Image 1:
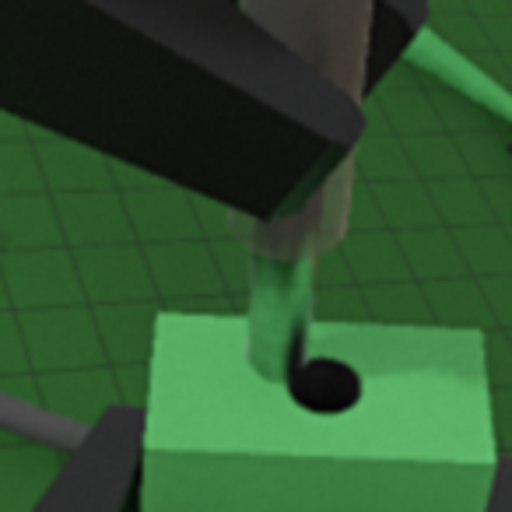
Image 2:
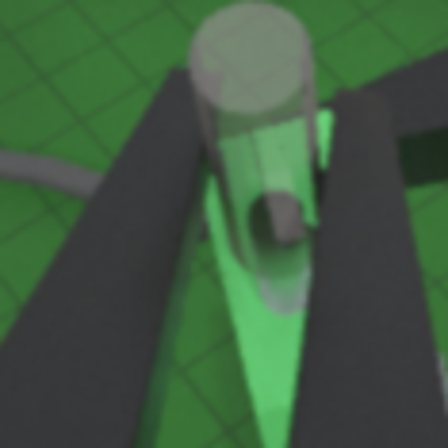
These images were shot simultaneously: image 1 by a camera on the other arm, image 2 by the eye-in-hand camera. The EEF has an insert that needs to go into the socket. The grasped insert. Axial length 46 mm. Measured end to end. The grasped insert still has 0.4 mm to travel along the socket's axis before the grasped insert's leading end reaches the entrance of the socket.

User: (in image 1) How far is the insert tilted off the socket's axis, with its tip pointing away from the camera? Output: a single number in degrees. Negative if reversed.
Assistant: 1

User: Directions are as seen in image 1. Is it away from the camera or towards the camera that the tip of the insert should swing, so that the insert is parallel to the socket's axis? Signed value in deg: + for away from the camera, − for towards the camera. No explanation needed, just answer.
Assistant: -1

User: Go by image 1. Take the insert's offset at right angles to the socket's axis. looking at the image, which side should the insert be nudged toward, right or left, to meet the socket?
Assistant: right

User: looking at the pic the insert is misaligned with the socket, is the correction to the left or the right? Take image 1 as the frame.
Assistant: to the right

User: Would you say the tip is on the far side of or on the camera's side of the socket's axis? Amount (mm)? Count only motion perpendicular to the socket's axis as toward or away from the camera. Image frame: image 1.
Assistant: 1 mm to the far side
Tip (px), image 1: x=275, y=364
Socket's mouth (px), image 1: x=324, y=385
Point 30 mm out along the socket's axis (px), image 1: x=371, y=61
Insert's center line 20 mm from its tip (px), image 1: x=292, y=159
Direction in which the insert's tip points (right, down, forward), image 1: [-0.11, 0.79, 0.61]
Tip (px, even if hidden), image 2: x=287, y=293
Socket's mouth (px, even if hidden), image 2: x=294, y=251
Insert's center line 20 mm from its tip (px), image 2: x=273, y=204
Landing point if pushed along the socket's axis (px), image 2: x=287, y=295
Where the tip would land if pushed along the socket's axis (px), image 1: x=275, y=367
